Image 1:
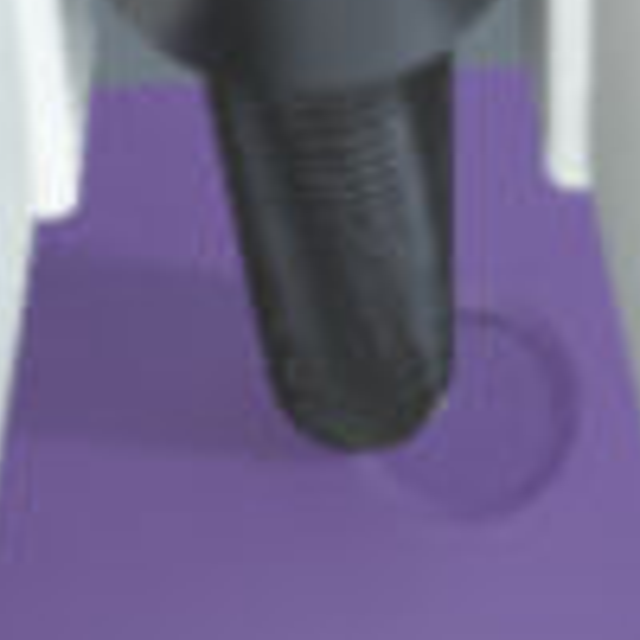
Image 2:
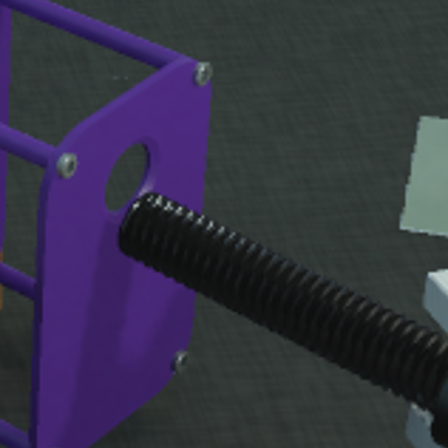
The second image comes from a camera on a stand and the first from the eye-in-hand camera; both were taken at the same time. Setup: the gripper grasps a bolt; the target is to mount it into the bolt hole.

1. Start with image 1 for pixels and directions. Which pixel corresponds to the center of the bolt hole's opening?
(459, 399)

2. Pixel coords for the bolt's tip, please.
(362, 364)

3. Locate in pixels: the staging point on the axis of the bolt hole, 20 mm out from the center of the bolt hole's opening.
(469, 321)

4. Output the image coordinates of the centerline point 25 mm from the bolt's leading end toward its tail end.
(349, 254)

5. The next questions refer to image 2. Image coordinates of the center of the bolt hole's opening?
(131, 180)

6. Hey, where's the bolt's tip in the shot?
(138, 222)

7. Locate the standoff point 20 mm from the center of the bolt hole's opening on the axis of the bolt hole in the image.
(209, 215)

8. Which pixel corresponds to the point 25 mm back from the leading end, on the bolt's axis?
(234, 271)

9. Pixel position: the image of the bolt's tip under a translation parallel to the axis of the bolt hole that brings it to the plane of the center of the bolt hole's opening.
(123, 215)

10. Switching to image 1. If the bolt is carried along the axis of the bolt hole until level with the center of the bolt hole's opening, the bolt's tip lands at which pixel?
(362, 378)

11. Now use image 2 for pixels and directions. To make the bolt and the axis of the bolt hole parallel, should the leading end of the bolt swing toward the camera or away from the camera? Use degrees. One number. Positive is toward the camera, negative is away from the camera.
-1

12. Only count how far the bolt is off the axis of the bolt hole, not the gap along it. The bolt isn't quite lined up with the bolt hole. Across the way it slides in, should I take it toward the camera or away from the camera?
toward

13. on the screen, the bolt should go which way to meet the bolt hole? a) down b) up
b

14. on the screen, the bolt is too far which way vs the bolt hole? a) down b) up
a

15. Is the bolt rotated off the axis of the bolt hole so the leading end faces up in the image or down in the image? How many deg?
2 degrees up

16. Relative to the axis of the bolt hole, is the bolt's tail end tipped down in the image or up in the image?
Down

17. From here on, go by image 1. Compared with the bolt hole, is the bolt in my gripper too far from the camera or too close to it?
It's too far from the camera.

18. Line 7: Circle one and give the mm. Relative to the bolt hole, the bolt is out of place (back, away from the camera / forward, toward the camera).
Back, away from the camera, 1 mm
